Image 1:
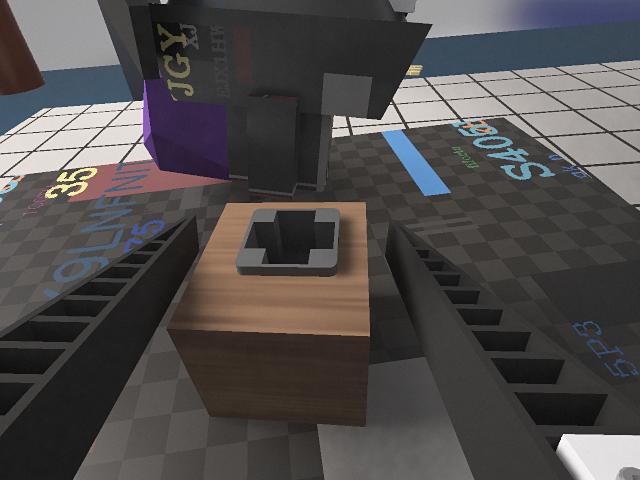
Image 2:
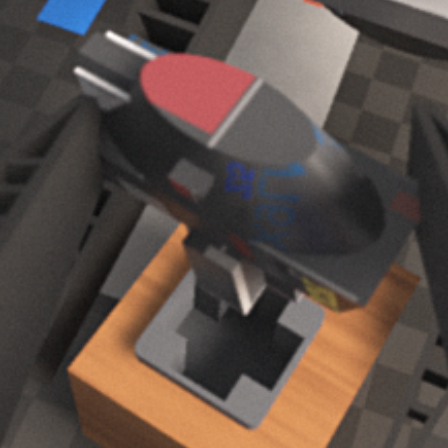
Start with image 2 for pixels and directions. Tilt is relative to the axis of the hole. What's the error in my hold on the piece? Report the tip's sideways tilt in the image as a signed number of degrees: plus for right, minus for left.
10°
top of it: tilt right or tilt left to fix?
right
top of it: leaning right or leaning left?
left
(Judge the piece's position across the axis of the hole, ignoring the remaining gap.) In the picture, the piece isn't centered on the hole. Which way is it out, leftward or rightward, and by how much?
Rightward, 2.0 mm
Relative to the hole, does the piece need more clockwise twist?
No.
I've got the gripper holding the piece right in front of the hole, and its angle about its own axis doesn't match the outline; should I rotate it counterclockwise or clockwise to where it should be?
Rotate it 2° counterclockwise.
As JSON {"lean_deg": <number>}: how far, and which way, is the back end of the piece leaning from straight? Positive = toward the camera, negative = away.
{"lean_deg": 5}
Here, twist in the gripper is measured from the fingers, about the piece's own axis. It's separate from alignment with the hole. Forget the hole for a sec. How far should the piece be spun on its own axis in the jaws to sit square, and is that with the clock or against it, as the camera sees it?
32 degrees against the clock
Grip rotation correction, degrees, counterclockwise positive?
+32°
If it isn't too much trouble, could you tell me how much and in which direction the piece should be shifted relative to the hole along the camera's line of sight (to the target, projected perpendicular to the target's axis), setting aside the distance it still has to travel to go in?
6.9 mm toward the camera
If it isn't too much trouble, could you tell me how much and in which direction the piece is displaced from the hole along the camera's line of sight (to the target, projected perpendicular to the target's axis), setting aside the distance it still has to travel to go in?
6.9 mm away from the camera
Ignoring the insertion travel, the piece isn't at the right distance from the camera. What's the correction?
Bring it closer to the camera.
